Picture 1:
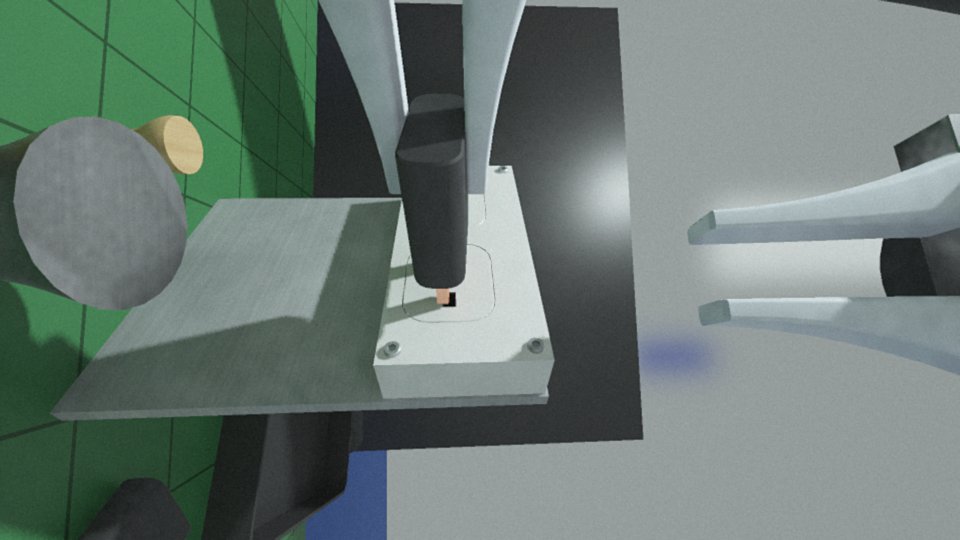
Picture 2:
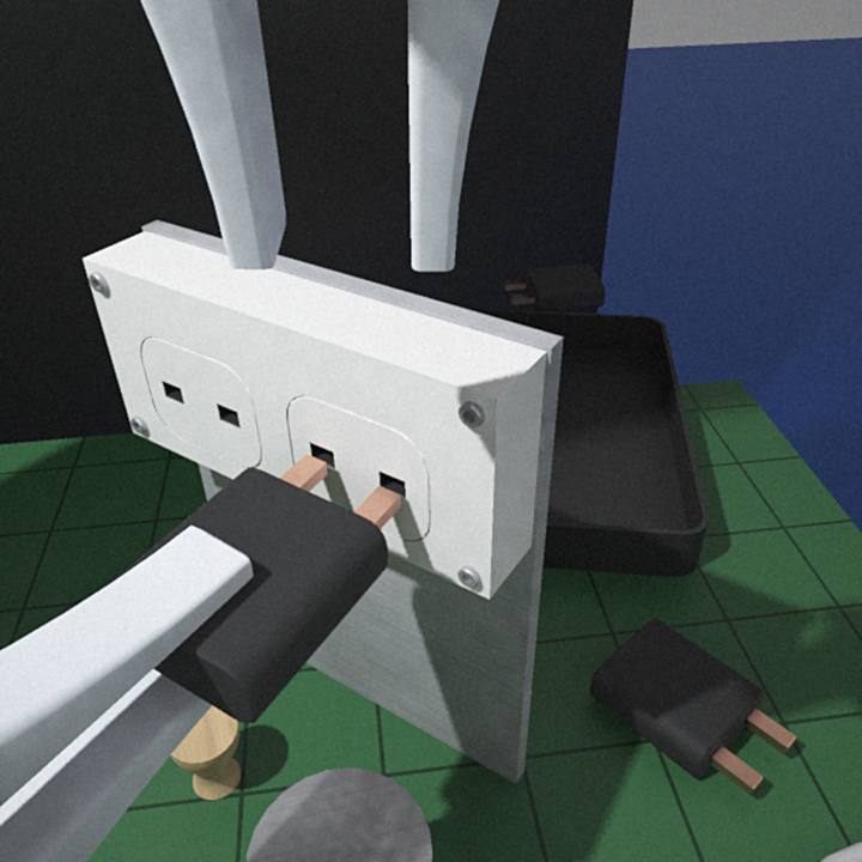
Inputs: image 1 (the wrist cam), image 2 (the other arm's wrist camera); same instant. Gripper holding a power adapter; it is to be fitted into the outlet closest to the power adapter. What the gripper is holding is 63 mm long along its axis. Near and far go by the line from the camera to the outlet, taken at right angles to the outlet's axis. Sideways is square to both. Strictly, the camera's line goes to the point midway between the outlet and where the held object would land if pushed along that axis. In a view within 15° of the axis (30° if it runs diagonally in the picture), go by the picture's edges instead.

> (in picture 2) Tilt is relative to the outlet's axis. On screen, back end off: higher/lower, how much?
Lower, 3°
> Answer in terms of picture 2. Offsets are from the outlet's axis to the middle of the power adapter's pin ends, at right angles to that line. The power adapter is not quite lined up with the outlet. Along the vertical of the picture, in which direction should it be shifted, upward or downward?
Upward
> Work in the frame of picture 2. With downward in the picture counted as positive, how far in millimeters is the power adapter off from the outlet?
+1 mm
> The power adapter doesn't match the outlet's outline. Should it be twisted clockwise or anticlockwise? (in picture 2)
anticlockwise
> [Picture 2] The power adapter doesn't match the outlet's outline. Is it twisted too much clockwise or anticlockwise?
clockwise
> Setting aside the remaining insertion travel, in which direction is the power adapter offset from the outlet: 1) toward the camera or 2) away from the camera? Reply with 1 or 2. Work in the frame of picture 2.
2
